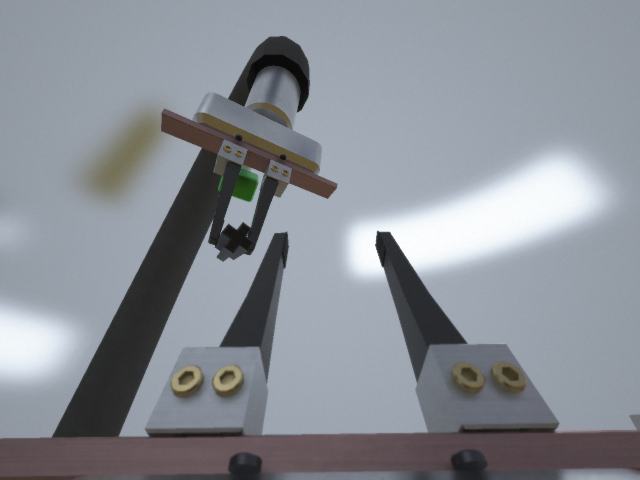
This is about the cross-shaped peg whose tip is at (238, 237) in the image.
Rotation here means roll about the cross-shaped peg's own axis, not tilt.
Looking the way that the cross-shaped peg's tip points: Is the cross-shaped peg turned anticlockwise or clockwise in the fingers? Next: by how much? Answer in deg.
19 deg anticlockwise
